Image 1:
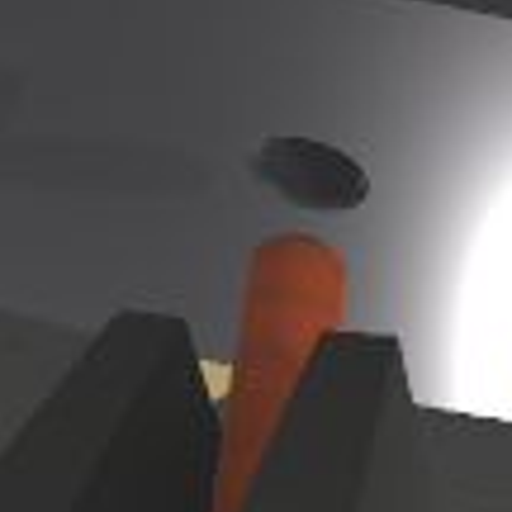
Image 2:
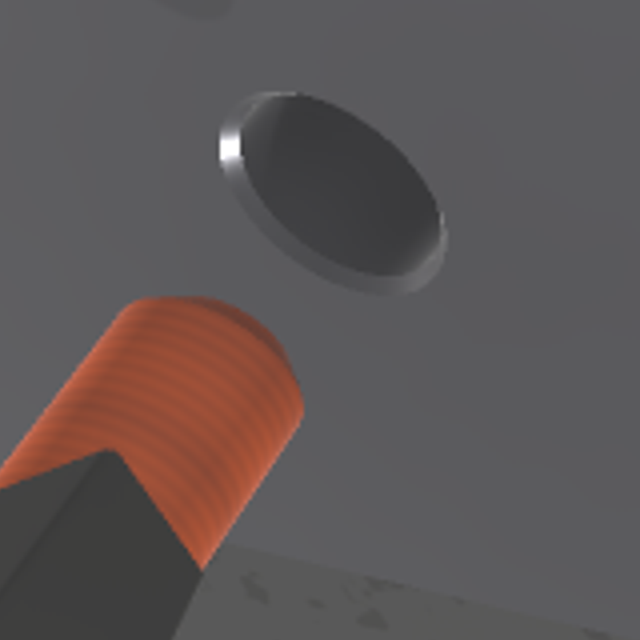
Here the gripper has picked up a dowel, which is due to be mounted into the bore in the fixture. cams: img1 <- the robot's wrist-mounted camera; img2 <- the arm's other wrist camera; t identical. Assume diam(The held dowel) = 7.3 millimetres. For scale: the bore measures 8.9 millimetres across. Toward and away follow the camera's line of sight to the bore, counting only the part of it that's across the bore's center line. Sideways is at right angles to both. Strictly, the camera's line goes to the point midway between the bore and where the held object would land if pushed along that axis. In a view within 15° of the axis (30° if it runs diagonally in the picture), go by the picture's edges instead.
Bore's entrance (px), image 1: (308, 175)
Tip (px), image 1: (299, 252)
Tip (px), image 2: (227, 345)
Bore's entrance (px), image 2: (331, 195)
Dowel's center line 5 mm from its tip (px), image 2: (145, 459)
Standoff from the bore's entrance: 7.0 mm
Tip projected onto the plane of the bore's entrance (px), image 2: (342, 213)
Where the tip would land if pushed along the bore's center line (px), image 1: (318, 176)
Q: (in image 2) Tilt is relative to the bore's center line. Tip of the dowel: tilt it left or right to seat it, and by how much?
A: Right by 5°
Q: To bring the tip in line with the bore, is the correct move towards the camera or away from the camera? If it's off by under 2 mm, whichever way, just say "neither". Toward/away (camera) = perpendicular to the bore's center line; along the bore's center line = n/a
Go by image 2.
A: neither
